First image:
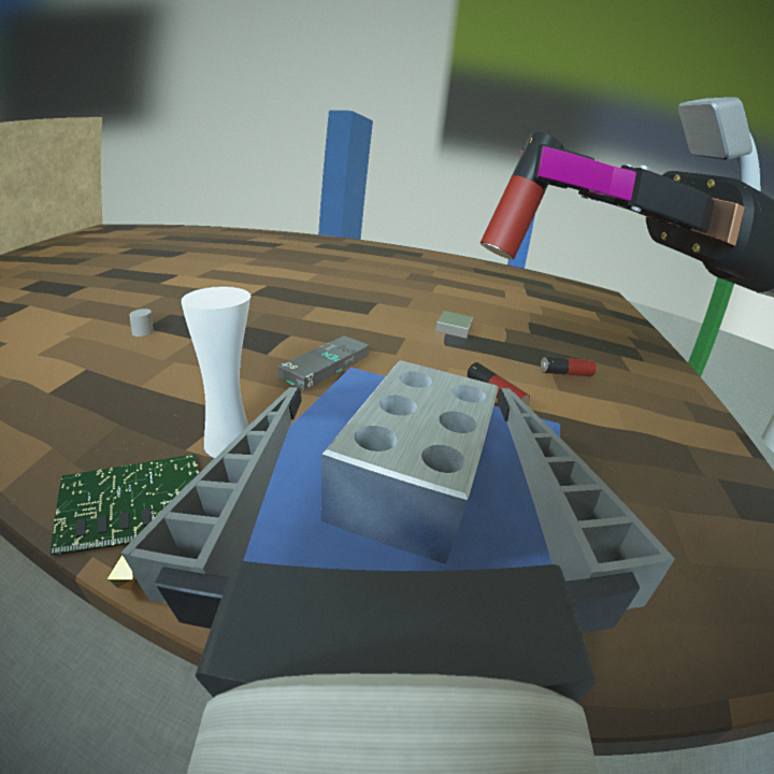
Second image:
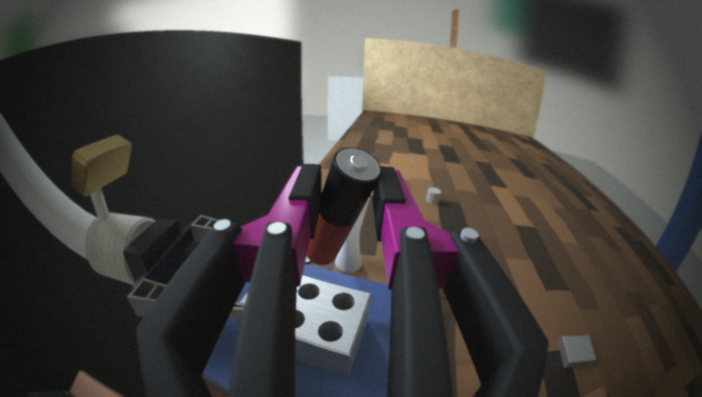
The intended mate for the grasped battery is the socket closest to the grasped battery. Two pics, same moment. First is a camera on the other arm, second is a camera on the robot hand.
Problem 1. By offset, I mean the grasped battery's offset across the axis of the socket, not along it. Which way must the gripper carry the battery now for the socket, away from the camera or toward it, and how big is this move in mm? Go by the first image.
Away from the camera, 4.5 mm.
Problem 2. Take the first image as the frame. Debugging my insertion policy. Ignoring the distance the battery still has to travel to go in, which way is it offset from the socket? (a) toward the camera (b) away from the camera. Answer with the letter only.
a
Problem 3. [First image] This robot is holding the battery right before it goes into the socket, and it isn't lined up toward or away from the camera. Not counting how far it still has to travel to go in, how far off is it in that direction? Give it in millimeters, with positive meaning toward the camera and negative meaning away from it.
+4.5 mm
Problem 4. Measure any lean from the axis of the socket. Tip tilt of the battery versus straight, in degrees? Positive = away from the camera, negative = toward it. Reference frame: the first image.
-20°
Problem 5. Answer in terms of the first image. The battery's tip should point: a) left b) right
b
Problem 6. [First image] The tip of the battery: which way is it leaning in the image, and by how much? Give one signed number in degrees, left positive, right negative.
14°
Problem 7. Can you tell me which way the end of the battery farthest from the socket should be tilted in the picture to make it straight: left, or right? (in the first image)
Left
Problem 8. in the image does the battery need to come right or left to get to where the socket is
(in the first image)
right
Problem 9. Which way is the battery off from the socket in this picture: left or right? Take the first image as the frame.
left
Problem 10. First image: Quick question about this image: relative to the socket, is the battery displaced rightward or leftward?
It's displaced leftward.
